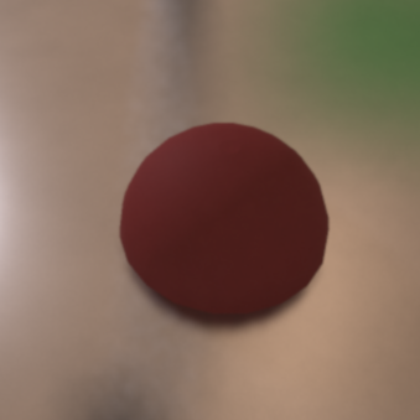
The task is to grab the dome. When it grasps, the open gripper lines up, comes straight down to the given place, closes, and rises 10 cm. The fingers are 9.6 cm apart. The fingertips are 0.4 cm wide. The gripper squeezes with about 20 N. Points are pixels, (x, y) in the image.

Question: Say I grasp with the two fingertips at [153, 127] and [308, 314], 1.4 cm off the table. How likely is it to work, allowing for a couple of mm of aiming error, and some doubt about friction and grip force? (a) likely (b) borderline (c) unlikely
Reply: b
